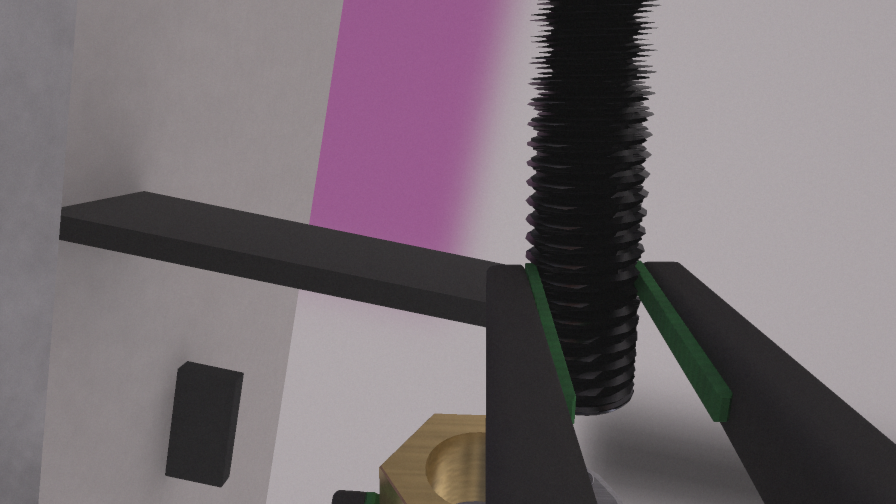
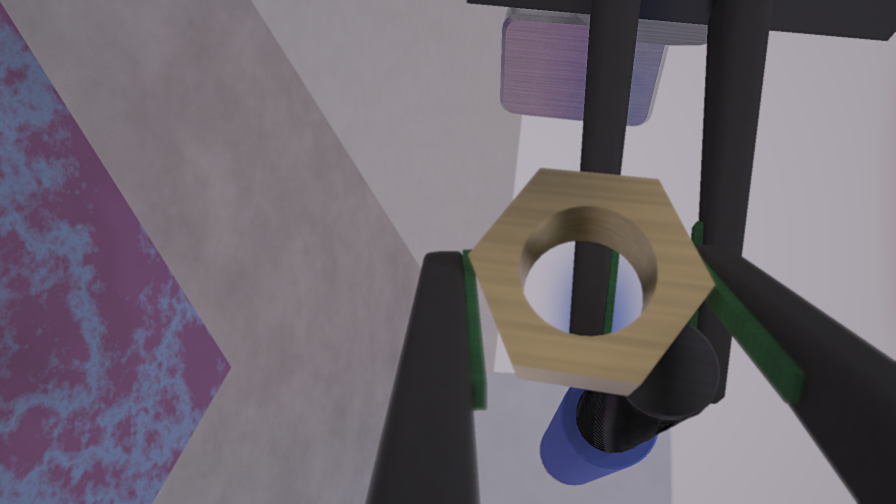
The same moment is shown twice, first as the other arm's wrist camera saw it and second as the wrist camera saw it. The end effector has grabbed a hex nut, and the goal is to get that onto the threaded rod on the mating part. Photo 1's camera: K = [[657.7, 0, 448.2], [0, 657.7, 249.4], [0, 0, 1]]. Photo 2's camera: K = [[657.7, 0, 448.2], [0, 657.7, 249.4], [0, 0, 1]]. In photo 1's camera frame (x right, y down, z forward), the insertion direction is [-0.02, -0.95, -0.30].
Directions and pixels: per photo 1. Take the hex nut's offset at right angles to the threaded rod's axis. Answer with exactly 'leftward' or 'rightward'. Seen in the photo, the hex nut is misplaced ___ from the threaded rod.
leftward
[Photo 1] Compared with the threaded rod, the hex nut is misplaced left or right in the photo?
Left
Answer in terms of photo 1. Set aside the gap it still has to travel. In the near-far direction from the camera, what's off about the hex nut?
It's too near the camera.
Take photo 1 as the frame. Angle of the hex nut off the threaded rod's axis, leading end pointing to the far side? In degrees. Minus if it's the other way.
-4
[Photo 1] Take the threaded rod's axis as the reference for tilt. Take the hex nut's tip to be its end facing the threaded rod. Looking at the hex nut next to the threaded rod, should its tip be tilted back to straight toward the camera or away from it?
Its tip should be tilted back away from the camera.
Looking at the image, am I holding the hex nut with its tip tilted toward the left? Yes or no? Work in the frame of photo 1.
No
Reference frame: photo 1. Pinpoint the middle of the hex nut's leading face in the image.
(483, 469)
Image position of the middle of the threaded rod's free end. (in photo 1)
(578, 388)
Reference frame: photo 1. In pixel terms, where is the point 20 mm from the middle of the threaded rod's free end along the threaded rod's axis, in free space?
(574, 481)
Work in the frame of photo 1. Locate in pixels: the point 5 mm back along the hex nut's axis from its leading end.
(481, 491)
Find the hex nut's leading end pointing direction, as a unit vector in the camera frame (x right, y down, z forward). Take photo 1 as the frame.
[0.04, -0.92, -0.38]
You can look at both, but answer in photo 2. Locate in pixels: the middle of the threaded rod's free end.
(667, 366)
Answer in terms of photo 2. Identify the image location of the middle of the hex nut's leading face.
(582, 296)
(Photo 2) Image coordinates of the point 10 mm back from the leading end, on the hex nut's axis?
(585, 281)
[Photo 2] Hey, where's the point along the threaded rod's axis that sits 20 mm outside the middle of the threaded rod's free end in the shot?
(697, 339)
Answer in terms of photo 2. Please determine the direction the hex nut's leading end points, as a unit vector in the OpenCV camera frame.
[0.15, 0.31, 0.94]
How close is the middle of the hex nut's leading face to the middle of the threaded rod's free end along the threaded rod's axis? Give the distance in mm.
11.7 mm
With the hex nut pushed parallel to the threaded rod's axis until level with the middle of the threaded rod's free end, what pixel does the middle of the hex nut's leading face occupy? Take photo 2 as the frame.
(575, 314)
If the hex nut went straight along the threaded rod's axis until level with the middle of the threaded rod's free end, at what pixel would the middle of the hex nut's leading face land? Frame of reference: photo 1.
(482, 411)
